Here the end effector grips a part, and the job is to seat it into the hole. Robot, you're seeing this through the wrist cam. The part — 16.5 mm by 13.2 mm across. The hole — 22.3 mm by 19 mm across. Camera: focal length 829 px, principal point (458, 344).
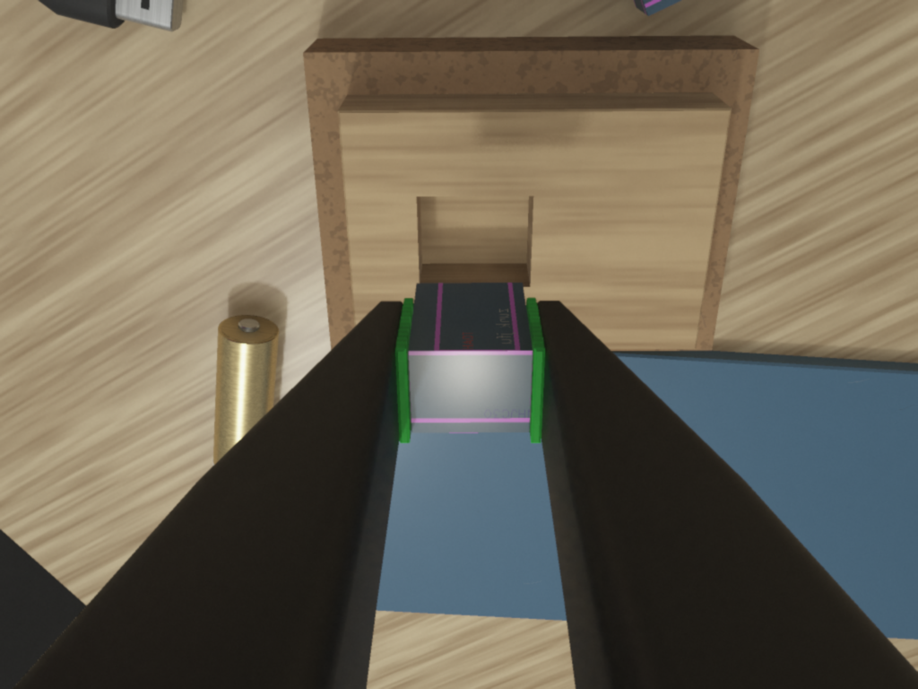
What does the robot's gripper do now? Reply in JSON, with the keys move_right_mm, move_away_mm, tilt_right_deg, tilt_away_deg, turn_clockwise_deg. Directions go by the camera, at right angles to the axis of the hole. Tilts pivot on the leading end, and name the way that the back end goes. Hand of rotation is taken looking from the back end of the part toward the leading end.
{"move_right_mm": 1.1, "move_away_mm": 0.5, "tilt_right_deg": 0, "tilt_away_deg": 0, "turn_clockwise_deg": 0}

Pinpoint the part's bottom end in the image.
(469, 320)

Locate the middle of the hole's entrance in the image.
(474, 242)

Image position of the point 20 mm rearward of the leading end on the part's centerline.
(470, 386)

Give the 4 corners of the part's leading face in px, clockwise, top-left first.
(416, 282), (522, 282), (520, 356), (419, 356)

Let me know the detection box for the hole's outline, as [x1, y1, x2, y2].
[416, 195, 533, 287]

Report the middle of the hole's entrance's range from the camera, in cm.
16.4 cm

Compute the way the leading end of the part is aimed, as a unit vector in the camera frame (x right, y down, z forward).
[0.01, -0.48, 0.88]

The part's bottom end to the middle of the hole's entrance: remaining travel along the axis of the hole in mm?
34.2 mm

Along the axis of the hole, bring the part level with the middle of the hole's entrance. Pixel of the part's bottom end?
(469, 240)

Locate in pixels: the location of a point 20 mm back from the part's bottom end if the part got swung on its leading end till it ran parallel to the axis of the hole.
(470, 386)
